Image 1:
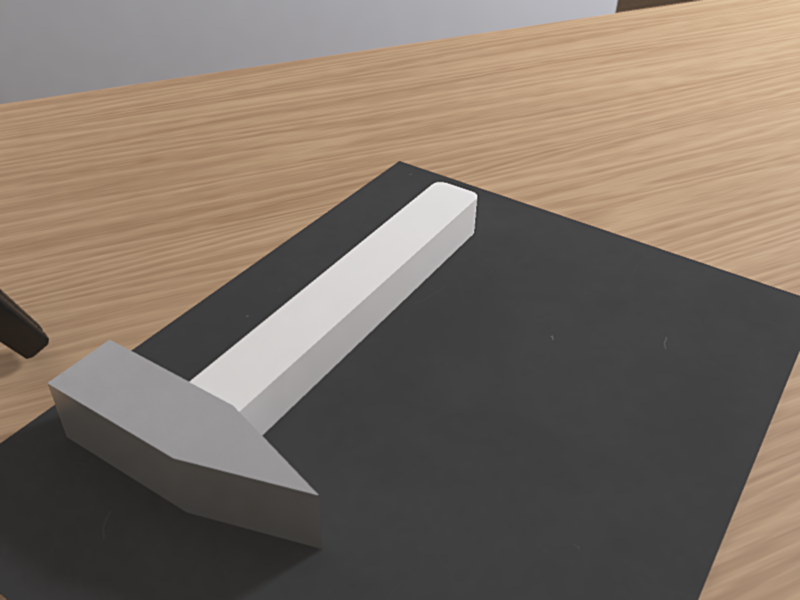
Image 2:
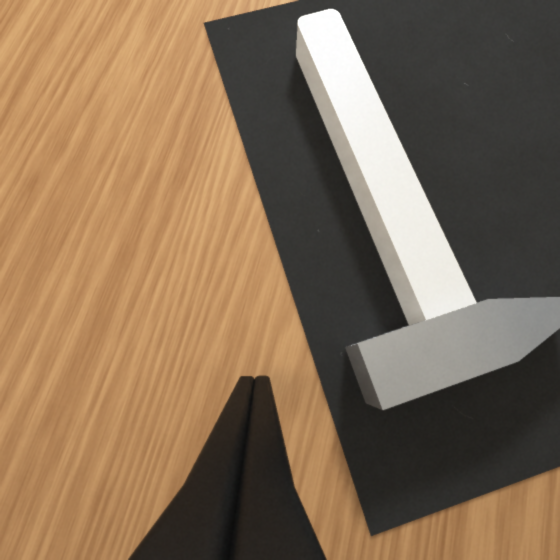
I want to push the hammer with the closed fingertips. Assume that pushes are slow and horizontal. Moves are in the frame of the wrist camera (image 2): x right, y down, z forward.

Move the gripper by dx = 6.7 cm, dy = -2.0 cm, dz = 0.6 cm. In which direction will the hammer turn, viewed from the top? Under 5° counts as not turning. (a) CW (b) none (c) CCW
b
